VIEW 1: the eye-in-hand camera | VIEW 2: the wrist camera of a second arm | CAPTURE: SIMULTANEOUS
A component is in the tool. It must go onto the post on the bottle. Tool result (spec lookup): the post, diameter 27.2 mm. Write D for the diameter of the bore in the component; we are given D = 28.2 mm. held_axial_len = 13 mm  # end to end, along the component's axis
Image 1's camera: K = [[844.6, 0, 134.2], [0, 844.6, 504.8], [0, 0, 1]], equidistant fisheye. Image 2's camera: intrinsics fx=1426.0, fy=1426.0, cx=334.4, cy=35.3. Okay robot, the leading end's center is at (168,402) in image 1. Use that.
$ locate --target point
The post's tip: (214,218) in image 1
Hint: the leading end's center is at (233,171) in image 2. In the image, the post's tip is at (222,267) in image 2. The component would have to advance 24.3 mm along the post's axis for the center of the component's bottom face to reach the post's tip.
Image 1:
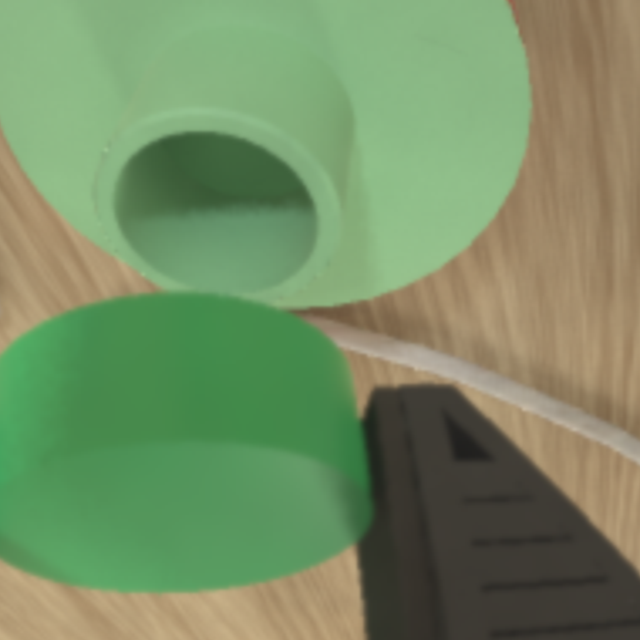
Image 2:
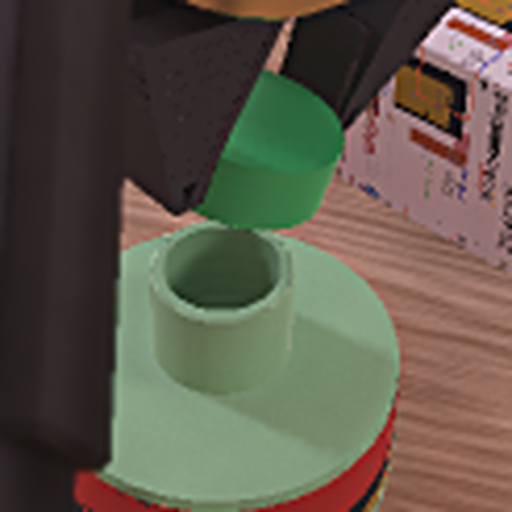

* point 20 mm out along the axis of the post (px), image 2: (222,187)
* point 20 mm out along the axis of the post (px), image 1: (171,352)
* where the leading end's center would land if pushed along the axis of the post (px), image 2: (232,269)
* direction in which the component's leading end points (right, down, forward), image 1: [-0.02, -0.92, 0.40]
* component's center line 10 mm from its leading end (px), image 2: (250,126)

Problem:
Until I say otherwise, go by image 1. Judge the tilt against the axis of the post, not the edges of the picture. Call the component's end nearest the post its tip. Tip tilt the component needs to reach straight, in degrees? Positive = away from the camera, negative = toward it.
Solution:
+5°

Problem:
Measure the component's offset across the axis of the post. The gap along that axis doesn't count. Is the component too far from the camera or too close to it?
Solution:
Too far from the camera, by 1.7 mm.
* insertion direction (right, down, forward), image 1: [0.25, -0.83, 0.50]
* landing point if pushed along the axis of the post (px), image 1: (220,232)

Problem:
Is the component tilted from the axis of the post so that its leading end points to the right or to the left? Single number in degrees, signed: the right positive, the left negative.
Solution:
-17
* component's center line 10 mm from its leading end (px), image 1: (172,504)
